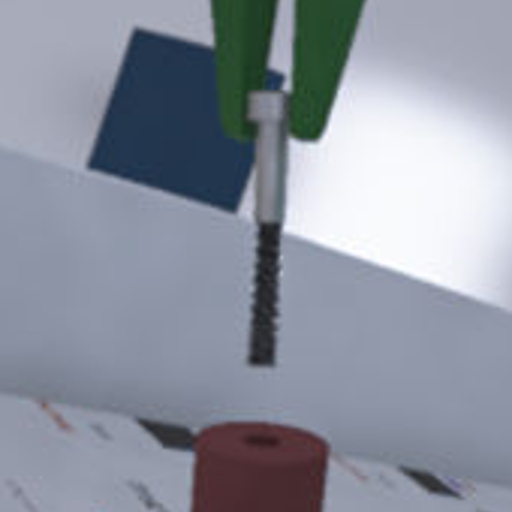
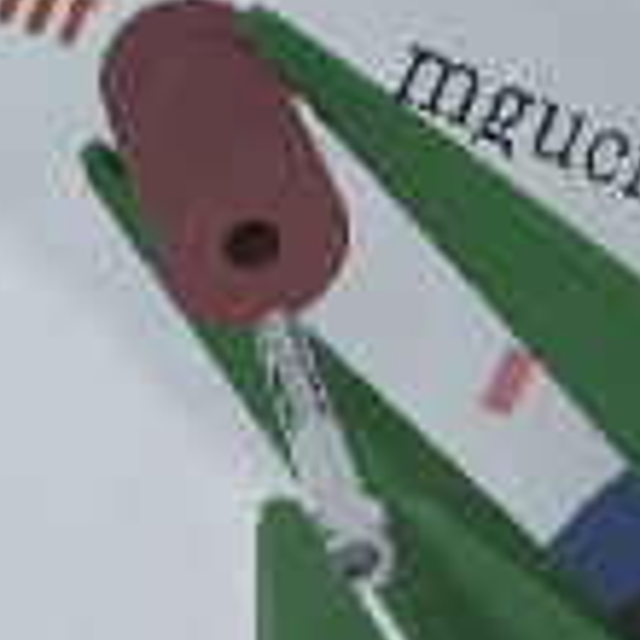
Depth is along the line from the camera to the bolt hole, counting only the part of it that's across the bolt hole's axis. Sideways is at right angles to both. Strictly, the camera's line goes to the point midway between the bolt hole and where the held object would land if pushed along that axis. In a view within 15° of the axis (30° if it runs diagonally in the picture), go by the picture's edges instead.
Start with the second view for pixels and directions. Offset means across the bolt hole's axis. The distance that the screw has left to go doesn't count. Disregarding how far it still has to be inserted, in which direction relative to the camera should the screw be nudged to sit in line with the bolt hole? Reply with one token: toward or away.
toward
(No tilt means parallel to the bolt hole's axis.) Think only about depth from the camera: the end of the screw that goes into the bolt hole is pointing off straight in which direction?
Away from the camera
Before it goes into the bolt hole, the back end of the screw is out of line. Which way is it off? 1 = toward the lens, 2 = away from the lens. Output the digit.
1
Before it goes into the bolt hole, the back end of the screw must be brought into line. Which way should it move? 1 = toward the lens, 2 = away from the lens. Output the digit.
2
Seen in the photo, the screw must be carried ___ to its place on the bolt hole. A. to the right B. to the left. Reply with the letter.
A
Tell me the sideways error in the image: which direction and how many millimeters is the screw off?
Left, 0.7 mm
